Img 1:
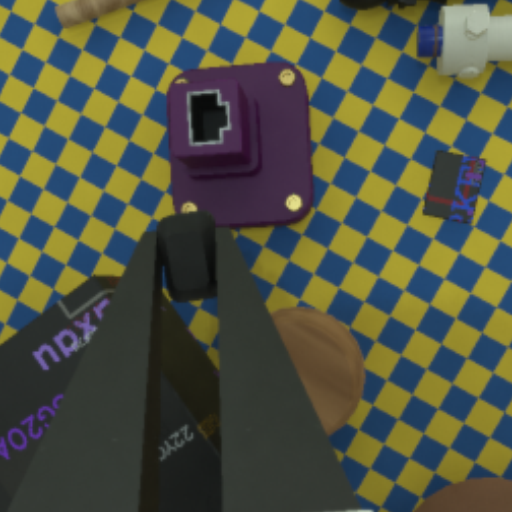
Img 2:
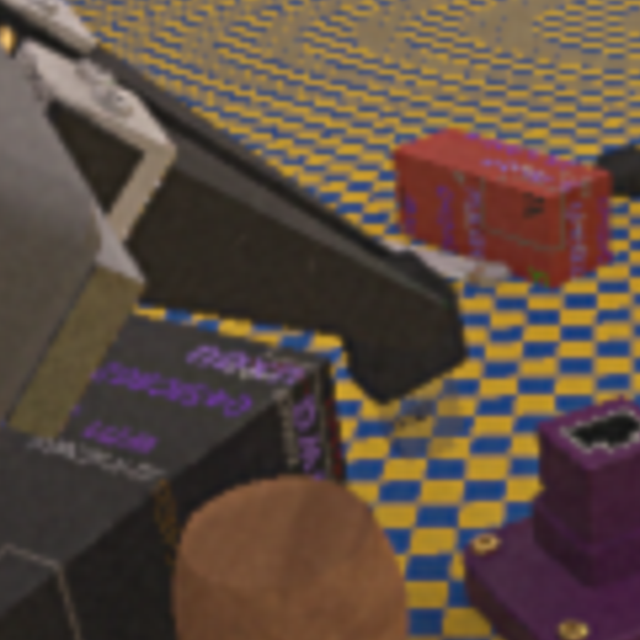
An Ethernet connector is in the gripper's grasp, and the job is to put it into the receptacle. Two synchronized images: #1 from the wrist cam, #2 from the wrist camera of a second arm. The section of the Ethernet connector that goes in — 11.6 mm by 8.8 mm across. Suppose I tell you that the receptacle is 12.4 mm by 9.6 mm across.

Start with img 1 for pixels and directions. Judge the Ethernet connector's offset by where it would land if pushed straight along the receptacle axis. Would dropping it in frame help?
No
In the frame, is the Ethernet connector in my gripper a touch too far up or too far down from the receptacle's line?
down
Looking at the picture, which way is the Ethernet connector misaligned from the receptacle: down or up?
Down
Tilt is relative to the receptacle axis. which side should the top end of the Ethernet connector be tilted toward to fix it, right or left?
left
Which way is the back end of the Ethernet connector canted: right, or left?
It's canted right.
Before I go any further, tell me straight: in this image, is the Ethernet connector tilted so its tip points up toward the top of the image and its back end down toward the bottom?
Yes
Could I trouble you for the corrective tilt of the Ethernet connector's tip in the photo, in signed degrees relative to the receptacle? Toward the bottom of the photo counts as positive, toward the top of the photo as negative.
+9°
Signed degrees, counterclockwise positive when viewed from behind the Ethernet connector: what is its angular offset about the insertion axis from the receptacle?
+5
